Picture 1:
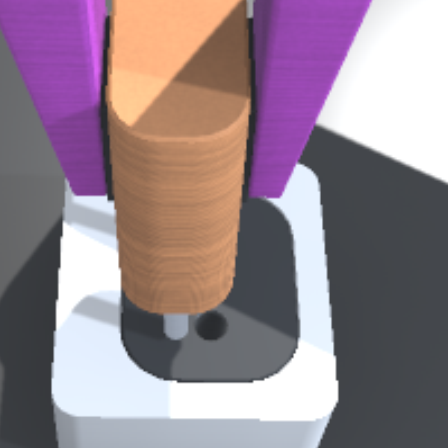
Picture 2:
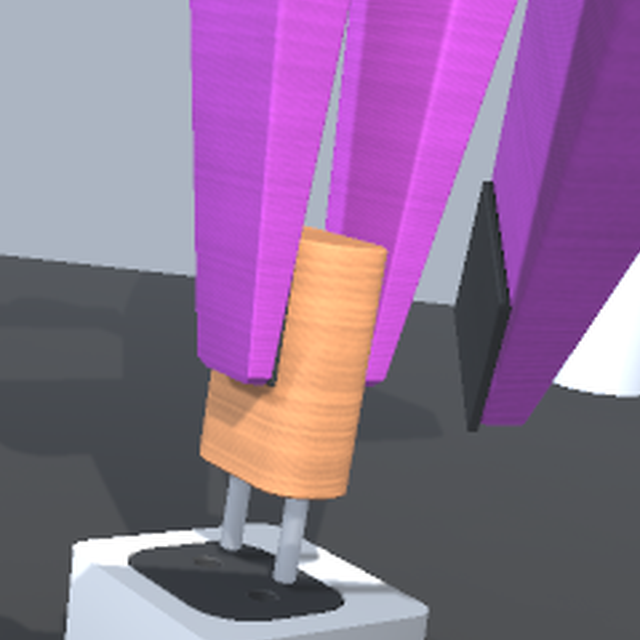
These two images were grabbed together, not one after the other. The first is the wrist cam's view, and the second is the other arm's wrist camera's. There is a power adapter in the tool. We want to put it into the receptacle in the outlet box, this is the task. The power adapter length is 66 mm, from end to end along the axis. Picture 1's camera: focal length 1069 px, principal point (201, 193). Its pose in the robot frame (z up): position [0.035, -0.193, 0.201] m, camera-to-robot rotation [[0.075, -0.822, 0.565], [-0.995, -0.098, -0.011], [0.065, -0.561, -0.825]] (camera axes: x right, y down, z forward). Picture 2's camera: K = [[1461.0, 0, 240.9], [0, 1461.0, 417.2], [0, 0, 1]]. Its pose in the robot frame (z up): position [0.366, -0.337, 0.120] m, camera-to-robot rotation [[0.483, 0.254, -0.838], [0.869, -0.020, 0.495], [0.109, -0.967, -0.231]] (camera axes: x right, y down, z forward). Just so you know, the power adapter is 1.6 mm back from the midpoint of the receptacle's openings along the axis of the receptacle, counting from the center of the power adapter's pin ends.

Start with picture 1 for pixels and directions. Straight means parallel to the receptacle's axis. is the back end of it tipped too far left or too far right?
left
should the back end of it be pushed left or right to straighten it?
right
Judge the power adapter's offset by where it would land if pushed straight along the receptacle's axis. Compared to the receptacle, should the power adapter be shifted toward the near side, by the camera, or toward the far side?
Toward the far side, 2.6 mm.
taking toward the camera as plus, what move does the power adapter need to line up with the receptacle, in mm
-2.6 mm
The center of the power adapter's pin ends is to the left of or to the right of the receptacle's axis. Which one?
left
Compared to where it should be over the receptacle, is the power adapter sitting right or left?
left
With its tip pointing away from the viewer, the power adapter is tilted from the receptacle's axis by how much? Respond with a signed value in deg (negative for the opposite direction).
0
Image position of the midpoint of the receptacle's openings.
(209, 280)
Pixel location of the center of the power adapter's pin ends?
(176, 284)
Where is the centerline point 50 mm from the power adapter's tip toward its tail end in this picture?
(178, 115)
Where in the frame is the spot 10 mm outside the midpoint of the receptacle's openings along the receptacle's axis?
(213, 253)
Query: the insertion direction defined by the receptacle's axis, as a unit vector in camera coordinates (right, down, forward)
[-0.06, 0.56, 0.82]
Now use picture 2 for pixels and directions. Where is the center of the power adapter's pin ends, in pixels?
(256, 563)
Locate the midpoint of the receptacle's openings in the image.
(234, 578)
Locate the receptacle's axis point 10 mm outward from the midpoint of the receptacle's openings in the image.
(240, 529)
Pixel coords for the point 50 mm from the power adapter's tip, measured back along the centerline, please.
(296, 315)
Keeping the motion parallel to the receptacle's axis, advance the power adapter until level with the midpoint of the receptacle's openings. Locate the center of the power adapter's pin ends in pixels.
(255, 571)
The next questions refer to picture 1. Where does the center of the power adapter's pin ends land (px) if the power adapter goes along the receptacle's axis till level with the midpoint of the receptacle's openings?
(176, 288)
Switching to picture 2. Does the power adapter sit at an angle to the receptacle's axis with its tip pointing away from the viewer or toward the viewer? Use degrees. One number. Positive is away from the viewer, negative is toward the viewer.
-1
